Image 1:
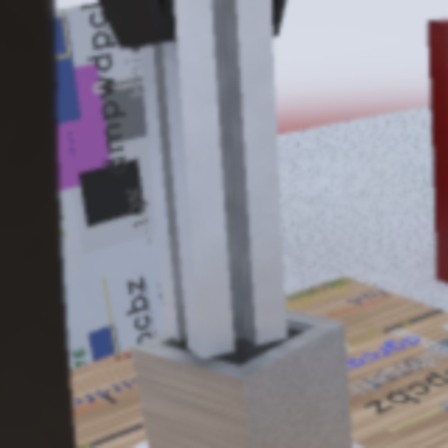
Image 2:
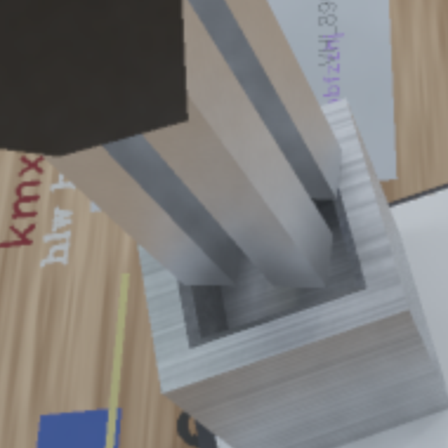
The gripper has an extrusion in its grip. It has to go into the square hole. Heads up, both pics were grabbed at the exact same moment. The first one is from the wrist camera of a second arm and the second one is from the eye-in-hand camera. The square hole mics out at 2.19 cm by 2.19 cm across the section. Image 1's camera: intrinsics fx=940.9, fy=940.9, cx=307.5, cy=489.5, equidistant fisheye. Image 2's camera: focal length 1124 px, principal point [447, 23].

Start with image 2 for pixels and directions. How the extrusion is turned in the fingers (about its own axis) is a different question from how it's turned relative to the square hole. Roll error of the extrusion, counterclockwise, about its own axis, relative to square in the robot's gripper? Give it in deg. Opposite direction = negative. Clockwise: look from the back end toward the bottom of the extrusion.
-20

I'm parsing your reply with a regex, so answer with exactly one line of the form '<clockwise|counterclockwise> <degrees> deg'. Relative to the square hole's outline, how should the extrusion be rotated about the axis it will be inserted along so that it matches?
counterclockwise 21 deg

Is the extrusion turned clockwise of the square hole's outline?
Yes.

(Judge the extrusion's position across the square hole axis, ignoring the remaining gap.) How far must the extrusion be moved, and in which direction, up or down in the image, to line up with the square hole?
3 mm down

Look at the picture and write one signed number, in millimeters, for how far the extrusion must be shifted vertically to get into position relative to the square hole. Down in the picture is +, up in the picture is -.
+3 mm

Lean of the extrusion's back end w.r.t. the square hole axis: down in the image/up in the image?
down

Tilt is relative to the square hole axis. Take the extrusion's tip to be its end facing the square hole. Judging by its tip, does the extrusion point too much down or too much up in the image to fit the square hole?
up
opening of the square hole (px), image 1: [237, 334]
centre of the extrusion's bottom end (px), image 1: [225, 334]
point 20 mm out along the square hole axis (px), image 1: [227, 248]
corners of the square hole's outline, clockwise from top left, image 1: [168, 342], [235, 309], [307, 326], [240, 362]
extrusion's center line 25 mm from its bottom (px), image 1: [216, 224]
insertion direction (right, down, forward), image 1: [0.08, 0.85, 0.53]
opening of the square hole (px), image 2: [259, 236]
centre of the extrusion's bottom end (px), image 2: [264, 215]
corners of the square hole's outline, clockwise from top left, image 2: [171, 192], [316, 144], [354, 282], [197, 335]
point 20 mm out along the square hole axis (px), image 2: [219, 176]
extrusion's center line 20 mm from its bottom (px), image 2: [223, 161]
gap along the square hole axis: 1 mm
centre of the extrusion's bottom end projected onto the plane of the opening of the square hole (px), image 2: [265, 217]
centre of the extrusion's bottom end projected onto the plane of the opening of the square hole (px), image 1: [225, 337]
